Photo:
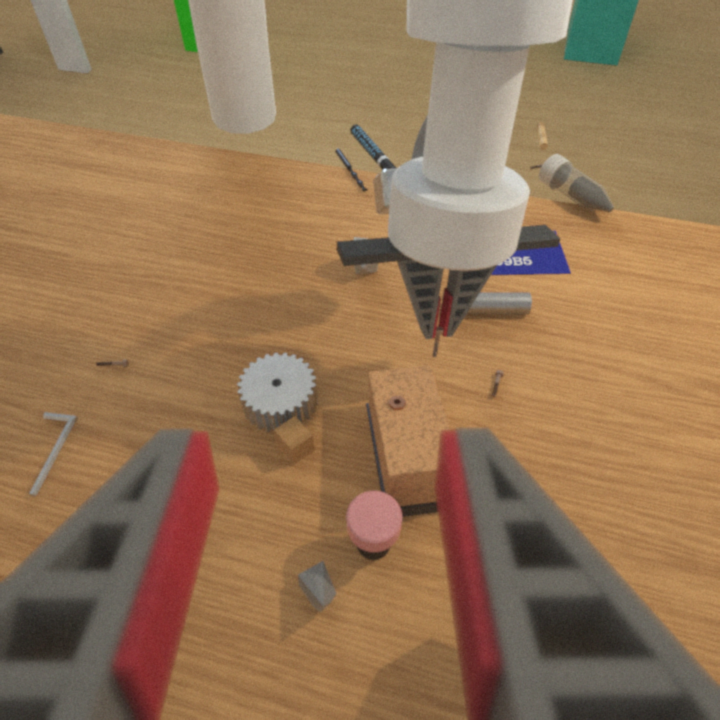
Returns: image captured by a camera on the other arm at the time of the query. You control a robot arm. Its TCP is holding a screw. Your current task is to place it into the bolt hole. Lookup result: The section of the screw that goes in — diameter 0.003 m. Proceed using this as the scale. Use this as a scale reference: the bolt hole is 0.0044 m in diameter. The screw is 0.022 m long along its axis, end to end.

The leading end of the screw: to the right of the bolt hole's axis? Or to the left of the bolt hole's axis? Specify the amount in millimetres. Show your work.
Tip at (434, 356), bolt hole at (397, 401)
Gap along the axis ≈ 1.3 mm
Pushed straight in, it lands at (434, 357)
Its miss has a component of 34.2 px right
Scale that way ≈ 1.62 px/mm
Offset = 34.2 / 1.62 = 21.1 mm
=> right, 21.1 mm
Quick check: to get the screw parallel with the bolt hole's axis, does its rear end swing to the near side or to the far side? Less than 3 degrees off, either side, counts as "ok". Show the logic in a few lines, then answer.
If it were straight, the screw would be seen about 46° from end-on
It's seen about 52° from end-on
Its rear end leans 52 - 46 = 6° to the far side, so its tip points to the near side
=> near side
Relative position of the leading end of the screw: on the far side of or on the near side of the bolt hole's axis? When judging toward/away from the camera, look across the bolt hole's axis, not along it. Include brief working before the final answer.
Tip at (434, 356), bolt hole at (397, 401)
Gap along the axis ≈ 1.3 mm
Pushed straight in, it lands at (434, 357)
Its miss has a component of 46.3 px to the far side
Scale that way ≈ 1.16 px/mm
Offset = 46.3 / 1.16 = 39.9 mm
=> far side
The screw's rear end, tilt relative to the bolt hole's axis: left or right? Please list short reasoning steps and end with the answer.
Tip at (434, 356)
20 mm back along its center line: (438, 331)
If it were straight, that would be at (436, 332)
The difference has a component of 1.9 px right
At about 1.64 px/mm, that's 1.9 / 1.64 = 1.2 mm
Its rear end leans asin(1.2 / 20) = 3° that way, so its tip points left
=> right
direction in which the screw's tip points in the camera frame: [-0.05, 0.77, 0.64]
